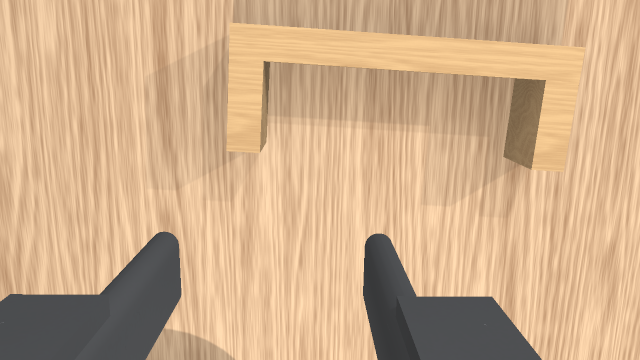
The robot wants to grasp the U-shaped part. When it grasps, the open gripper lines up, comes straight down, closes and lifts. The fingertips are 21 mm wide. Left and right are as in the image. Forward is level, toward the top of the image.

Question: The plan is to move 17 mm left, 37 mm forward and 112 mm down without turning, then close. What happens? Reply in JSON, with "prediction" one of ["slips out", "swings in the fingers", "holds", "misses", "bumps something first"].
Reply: {"prediction": "holds"}

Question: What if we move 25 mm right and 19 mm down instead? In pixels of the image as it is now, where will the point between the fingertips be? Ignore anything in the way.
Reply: [357, 244]

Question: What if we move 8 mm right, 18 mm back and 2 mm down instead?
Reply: [303, 325]

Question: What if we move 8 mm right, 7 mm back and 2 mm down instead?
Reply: [303, 287]
